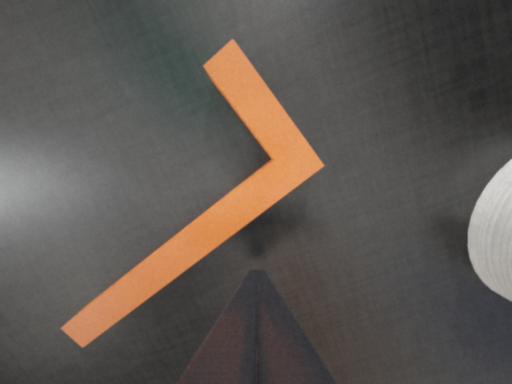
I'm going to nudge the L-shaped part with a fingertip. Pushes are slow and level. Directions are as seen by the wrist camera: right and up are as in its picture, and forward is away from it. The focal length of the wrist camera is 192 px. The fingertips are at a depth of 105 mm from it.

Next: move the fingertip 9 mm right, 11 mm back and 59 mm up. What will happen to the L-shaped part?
It slides, and turns counterclockwise by about 10° (seen from above).

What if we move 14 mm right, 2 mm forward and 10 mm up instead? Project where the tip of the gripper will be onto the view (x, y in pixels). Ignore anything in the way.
(282, 252)

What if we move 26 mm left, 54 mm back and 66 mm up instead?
(162, 111)
